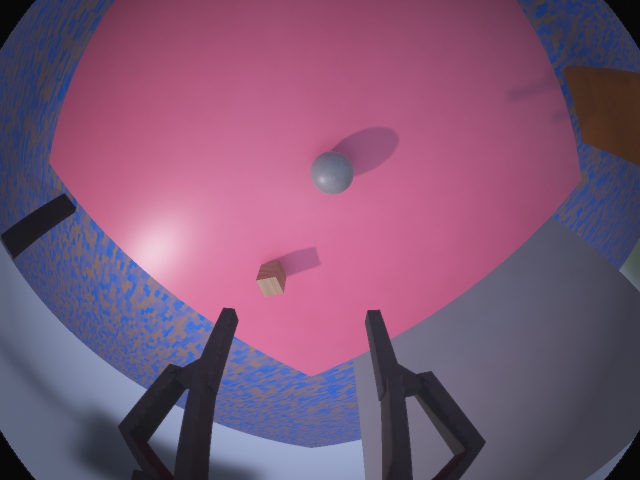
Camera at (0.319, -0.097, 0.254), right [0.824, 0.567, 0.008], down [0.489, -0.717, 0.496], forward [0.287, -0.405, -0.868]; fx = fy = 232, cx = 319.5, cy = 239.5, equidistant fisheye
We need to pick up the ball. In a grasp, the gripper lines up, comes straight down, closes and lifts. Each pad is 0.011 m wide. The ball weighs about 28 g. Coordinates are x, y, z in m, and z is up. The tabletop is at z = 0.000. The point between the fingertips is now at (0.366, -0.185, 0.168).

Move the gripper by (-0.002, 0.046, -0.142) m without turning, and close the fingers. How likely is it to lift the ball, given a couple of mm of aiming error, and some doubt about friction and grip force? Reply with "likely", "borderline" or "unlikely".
likely
